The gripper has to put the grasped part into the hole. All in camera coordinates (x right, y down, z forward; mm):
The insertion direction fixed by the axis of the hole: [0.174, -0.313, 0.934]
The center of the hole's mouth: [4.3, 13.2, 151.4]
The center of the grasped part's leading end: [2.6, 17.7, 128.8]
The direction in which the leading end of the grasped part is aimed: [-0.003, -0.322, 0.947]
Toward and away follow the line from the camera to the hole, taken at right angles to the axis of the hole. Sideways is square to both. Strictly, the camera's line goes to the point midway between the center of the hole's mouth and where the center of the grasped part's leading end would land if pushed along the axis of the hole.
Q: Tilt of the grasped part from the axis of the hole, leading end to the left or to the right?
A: Left

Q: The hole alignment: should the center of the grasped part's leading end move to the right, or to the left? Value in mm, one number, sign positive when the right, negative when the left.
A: -1

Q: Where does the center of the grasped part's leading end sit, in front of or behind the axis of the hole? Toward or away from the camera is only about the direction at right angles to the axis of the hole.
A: In front
